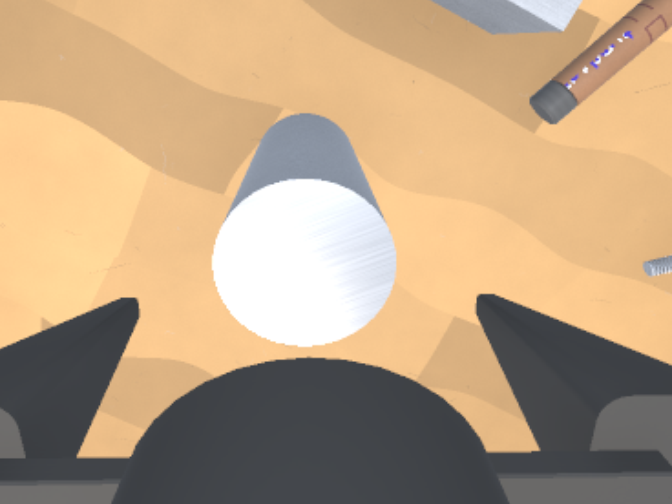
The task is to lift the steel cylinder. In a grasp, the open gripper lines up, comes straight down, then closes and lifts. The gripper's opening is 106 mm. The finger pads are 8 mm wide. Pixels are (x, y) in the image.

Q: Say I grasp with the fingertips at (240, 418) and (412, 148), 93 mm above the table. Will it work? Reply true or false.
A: false
